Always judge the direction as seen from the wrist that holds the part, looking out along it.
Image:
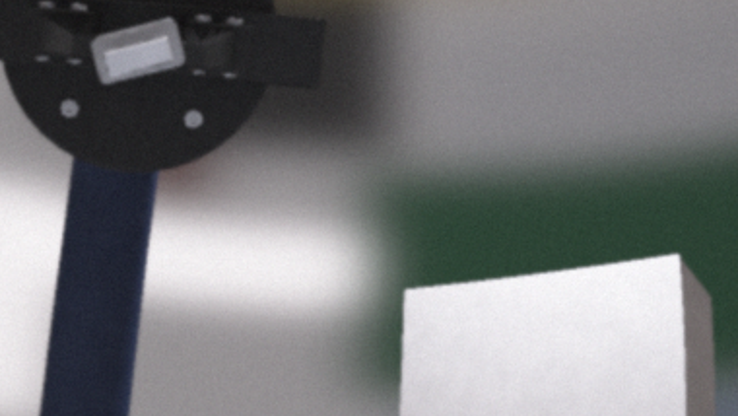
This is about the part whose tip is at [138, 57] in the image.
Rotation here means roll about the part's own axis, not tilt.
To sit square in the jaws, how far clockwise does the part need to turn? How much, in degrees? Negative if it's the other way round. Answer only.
-19
